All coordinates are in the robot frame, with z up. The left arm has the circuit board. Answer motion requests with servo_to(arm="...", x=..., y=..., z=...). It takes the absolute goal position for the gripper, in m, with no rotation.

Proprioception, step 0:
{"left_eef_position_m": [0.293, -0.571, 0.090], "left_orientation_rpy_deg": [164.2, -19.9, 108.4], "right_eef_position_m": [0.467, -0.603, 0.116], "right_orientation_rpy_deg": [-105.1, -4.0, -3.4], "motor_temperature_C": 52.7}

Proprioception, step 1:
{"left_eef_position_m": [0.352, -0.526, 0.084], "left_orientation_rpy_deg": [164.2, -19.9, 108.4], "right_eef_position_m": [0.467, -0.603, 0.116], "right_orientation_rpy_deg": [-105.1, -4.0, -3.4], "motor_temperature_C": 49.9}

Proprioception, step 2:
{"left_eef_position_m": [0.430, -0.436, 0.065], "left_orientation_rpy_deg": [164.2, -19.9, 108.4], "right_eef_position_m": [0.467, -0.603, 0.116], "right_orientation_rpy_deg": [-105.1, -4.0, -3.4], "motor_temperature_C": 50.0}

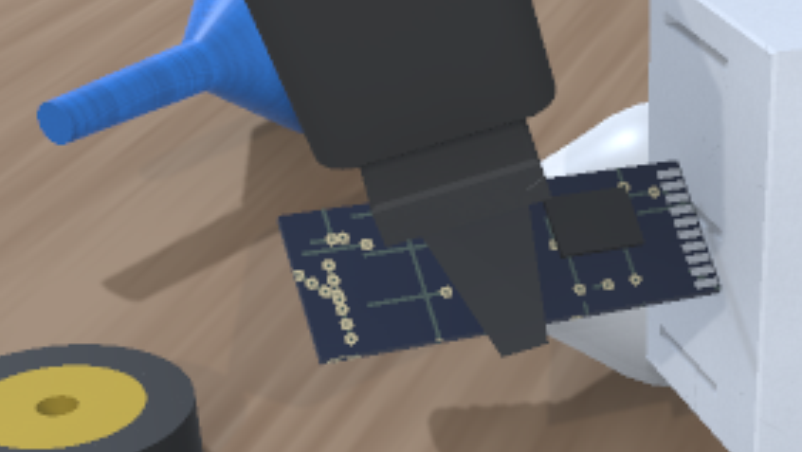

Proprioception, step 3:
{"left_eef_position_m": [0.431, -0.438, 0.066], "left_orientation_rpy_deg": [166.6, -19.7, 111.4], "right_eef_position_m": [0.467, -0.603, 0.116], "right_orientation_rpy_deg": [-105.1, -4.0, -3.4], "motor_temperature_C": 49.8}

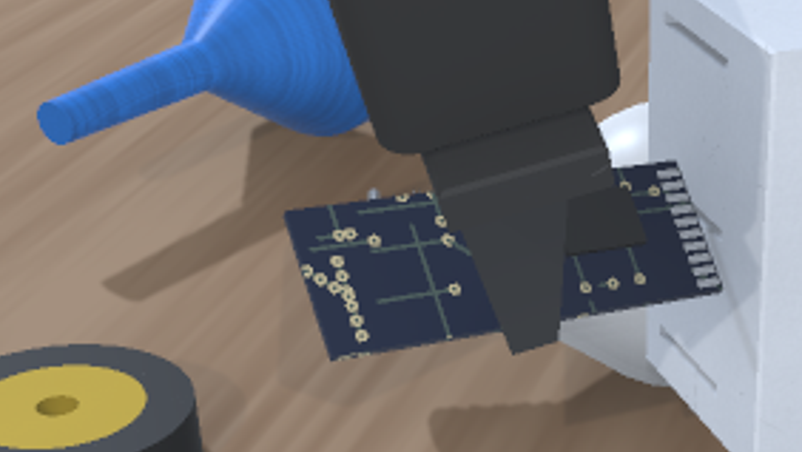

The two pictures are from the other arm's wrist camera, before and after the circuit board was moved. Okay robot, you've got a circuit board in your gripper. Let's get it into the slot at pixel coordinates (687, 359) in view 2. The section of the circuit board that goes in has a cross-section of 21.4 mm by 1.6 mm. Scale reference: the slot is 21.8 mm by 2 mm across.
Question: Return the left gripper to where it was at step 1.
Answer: servo_to(arm="left", x=0.352, y=-0.526, z=0.084)
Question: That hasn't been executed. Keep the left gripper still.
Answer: servo_to(arm="left", x=0.431, y=-0.438, z=0.066)
